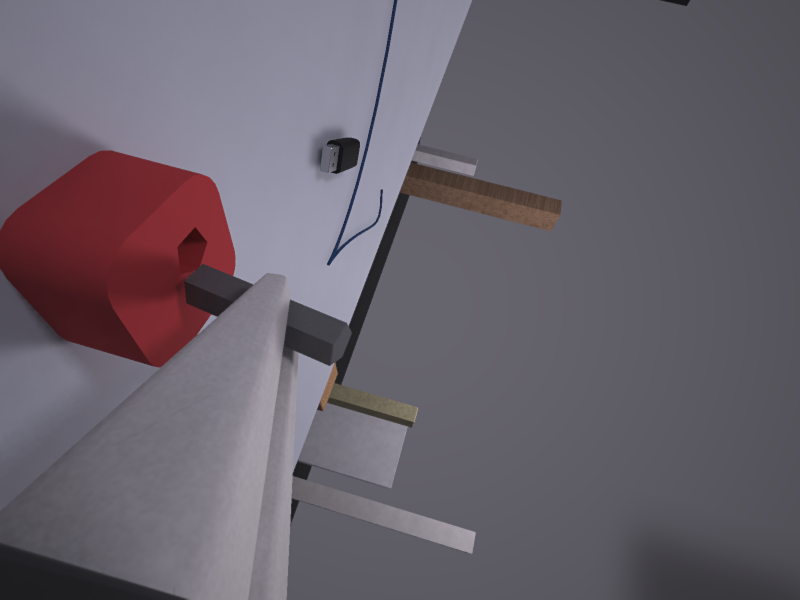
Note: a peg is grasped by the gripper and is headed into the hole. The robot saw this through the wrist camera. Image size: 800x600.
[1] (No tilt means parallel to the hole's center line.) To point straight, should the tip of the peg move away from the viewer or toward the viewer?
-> toward
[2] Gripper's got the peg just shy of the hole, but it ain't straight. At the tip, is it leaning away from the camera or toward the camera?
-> Away
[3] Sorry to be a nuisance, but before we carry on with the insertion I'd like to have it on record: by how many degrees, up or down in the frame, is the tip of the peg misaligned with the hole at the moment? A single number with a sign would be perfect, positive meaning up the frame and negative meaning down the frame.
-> +6°
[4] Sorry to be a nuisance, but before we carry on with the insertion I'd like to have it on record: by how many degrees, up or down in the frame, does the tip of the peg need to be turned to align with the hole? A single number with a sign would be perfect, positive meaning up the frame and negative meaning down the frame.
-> -6°
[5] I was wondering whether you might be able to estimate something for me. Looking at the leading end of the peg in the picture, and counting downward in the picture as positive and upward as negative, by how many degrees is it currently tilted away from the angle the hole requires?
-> -6°
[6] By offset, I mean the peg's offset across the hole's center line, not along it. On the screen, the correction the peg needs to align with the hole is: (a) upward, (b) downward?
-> (a) upward
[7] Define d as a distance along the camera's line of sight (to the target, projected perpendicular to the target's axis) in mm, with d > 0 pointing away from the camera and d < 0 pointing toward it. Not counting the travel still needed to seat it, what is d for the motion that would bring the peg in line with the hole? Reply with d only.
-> -0.8
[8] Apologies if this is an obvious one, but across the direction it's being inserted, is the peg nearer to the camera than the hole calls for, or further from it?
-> further
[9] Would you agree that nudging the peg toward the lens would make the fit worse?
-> No
